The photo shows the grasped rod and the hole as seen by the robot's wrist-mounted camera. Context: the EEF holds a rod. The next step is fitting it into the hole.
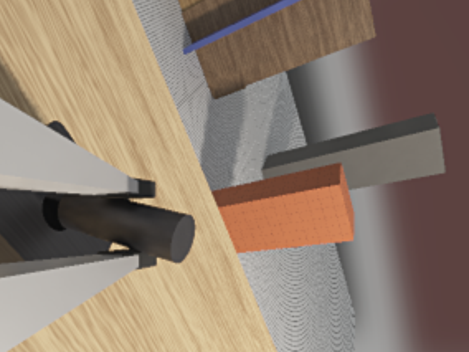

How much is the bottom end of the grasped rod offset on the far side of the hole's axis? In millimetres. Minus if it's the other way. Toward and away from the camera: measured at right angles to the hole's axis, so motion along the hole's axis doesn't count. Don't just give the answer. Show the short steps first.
Tip at (73, 208), hole at (57, 211)
Gap along the axis ≈ 14.6 mm
Pushed straight in, it lands at (55, 212)
Its miss has a component of 3.2 px nearer to the camera
Scale that way ≈ 1.29 px/mm
Offset = 3.2 / 1.29 = 2.5 mm
=> -2.5
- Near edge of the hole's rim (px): (42, 215)
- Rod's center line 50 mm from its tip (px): (150, 229)
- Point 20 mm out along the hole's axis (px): (83, 204)
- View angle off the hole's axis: 44°
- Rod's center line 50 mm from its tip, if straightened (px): (148, 189)
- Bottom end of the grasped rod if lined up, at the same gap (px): (75, 206)
